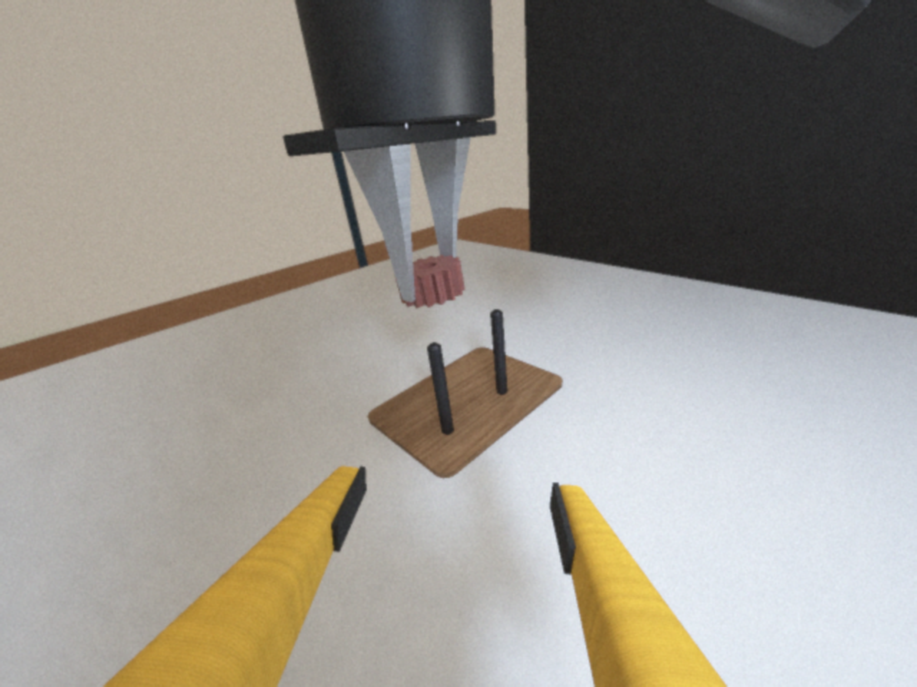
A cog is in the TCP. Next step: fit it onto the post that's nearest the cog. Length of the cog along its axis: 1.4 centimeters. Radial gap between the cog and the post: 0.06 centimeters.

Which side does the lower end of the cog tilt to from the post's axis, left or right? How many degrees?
right, 3°
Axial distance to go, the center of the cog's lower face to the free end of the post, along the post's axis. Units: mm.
25.3 mm
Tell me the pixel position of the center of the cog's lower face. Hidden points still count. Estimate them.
(433, 294)
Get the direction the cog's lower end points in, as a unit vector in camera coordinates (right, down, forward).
[0.17, 0.86, 0.48]
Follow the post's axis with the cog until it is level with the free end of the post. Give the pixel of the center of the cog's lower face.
(440, 341)
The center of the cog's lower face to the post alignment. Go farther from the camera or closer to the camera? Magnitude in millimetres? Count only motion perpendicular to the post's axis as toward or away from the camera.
closer, 2.1 mm
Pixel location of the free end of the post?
(433, 344)
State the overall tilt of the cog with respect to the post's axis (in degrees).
3°
